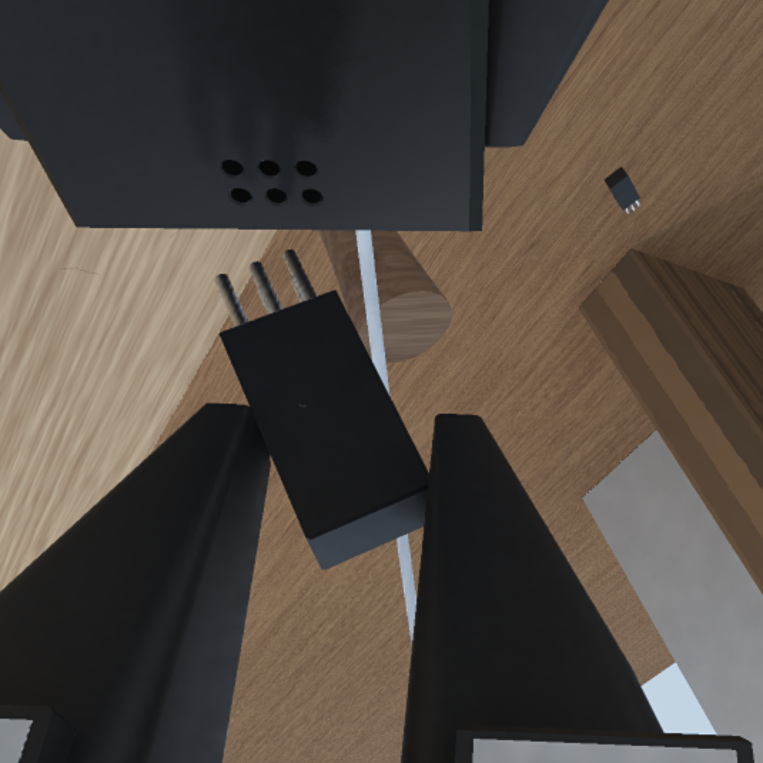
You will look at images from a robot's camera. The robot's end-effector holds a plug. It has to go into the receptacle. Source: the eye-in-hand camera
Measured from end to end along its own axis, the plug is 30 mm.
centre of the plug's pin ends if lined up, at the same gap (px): (266, 231)
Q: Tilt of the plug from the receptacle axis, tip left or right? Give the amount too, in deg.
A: 24° left
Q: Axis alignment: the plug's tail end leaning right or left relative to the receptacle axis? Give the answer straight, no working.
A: right
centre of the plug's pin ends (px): (259, 277)
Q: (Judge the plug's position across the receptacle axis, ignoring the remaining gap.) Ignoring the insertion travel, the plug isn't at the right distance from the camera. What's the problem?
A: It's too far from the camera.
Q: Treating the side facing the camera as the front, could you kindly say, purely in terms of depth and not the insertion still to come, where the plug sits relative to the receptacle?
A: Behind it
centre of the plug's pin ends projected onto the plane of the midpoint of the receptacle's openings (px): (266, 231)
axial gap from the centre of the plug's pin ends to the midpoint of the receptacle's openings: 6.2 mm
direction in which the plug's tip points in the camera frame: [-0.44, -0.81, 0.38]
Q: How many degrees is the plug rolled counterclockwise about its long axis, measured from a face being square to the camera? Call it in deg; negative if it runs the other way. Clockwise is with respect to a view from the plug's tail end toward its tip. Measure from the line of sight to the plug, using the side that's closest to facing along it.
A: -3
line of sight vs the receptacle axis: 45°
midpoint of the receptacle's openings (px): (272, 183)
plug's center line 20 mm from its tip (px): (333, 435)
